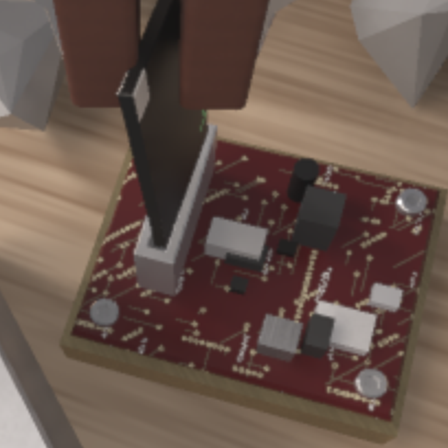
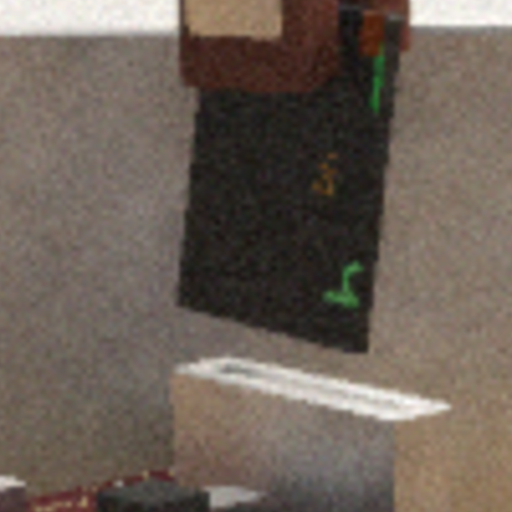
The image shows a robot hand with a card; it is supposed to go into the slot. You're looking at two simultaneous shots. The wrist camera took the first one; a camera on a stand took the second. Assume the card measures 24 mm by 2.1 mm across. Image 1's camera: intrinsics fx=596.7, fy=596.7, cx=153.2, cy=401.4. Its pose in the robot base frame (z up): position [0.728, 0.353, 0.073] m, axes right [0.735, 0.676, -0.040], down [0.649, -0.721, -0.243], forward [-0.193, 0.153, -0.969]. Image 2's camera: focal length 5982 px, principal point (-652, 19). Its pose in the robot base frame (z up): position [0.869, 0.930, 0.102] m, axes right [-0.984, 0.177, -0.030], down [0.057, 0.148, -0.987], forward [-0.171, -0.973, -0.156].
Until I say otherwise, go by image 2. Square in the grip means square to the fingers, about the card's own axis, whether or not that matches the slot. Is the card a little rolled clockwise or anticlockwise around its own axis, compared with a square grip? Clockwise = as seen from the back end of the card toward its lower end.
clockwise
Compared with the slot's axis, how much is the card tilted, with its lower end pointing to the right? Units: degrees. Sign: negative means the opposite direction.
-6
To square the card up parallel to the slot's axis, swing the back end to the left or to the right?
left
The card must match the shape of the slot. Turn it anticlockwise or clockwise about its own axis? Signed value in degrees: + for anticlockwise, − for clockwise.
+1
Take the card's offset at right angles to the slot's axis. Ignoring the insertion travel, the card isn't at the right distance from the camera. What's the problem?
It's too far from the camera.
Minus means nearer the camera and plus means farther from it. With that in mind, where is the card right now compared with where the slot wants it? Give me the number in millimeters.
+0.9 mm
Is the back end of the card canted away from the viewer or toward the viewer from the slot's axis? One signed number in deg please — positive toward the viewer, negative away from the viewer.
-3
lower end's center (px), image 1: (182, 188)
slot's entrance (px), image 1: (176, 186)
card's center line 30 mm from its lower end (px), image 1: (159, 31)
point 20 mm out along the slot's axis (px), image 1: (176, 107)
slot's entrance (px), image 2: (309, 384)
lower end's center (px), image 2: (269, 330)
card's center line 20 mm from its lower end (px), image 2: (292, 121)
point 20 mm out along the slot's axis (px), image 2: (308, 177)
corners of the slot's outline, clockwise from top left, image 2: (202, 366), (227, 361), (420, 403), (394, 409)
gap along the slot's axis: 5.1 mm
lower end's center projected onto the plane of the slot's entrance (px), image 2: (270, 382)
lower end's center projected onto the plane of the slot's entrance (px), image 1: (182, 204)
